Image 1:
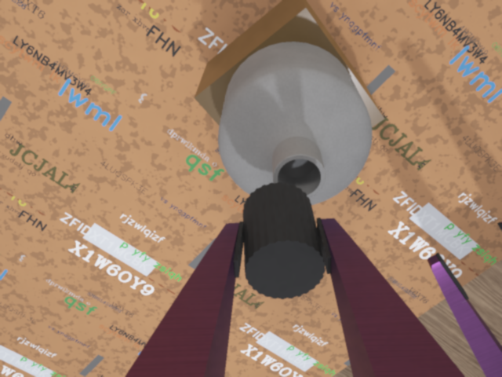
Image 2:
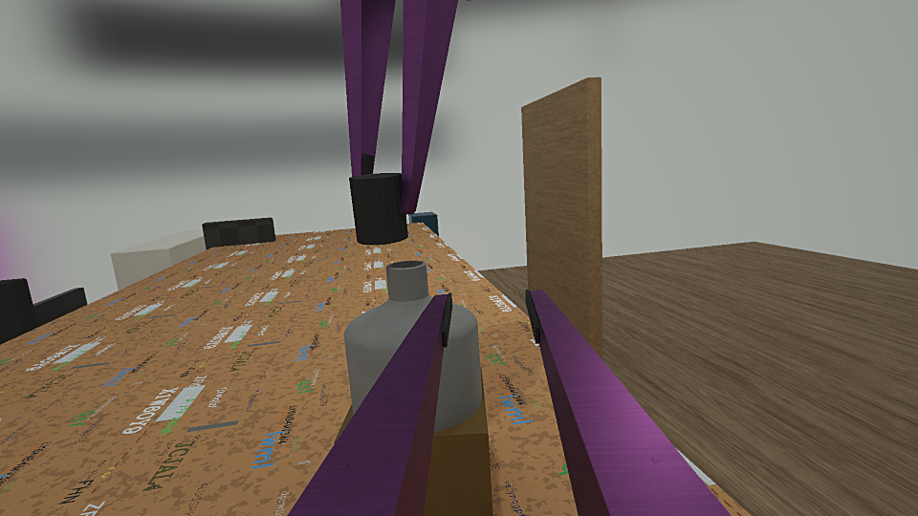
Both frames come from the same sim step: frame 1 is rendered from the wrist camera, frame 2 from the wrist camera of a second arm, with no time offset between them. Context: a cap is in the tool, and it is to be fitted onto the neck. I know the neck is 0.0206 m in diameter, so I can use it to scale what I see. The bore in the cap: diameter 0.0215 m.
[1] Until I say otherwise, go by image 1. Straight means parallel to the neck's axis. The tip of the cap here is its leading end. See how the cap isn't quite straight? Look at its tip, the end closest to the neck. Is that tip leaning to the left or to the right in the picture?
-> Left

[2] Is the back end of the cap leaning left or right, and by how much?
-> Right, 3°

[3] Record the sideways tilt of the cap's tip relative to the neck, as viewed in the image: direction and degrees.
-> Left, 3°

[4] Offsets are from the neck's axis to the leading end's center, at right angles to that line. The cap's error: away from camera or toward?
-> Away from the camera.

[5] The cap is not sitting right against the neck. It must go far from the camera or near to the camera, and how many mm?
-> Near to the camera, by 5.1 mm.

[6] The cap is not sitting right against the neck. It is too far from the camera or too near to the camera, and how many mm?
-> Too far from the camera, by 5.1 mm.

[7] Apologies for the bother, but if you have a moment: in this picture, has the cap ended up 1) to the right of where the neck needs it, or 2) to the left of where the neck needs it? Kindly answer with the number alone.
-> 2

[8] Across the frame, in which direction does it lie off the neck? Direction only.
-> left

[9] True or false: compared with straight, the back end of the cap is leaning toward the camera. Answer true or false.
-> false
